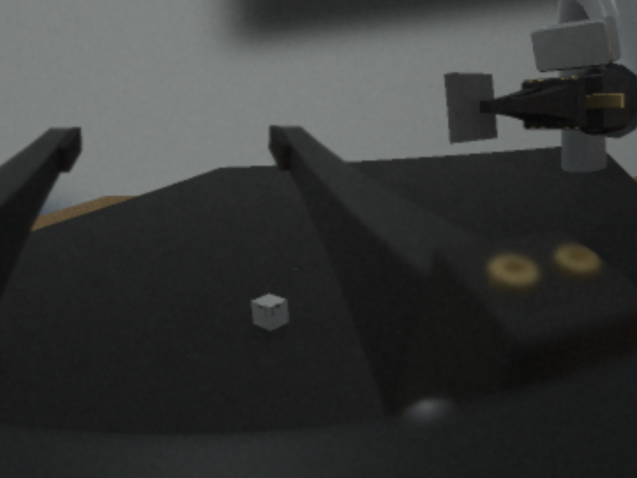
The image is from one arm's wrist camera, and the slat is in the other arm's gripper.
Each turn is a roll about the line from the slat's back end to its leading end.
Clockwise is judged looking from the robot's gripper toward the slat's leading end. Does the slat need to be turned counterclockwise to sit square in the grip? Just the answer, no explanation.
Yes

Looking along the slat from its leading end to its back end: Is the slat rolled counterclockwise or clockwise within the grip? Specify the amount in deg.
Counterclockwise, 4 deg

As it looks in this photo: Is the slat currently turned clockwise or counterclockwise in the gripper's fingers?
Counterclockwise
